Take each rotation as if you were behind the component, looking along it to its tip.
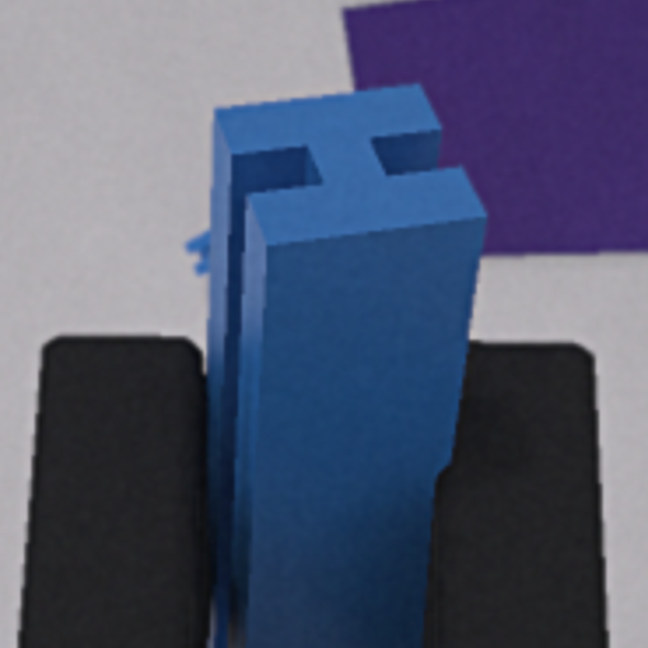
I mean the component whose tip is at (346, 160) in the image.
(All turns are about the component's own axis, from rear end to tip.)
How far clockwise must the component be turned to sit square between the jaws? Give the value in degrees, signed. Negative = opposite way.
-16

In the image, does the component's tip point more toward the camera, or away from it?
toward
